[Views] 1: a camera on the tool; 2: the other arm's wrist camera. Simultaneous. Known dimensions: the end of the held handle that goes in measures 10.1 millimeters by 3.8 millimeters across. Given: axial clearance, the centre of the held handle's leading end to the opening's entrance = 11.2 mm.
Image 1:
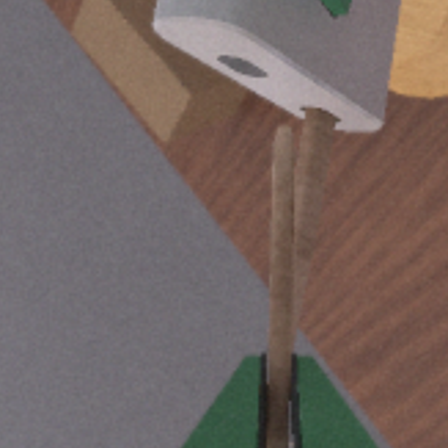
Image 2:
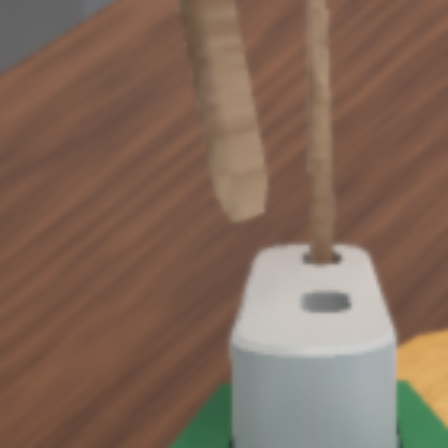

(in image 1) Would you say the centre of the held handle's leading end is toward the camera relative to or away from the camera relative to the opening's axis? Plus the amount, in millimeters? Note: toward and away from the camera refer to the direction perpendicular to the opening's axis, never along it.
3.9 mm toward
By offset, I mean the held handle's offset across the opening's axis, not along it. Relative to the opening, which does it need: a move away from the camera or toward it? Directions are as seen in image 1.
away
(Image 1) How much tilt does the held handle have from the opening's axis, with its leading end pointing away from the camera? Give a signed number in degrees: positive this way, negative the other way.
+5
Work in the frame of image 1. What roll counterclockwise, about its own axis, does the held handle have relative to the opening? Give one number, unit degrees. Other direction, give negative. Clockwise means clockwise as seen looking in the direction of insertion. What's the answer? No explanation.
-29
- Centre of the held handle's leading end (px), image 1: (284, 130)
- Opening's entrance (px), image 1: (242, 66)
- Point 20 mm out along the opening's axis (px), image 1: (223, 171)
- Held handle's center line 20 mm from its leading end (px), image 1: (282, 241)
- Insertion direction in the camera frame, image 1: [0.17, -0.96, 0.21]
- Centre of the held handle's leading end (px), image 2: (247, 216)
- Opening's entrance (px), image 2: (325, 301)
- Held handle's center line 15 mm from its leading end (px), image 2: (226, 107)
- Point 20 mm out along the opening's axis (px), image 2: (322, 151)
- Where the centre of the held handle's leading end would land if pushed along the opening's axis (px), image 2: (249, 299)
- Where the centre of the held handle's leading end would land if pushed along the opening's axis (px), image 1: (294, 70)
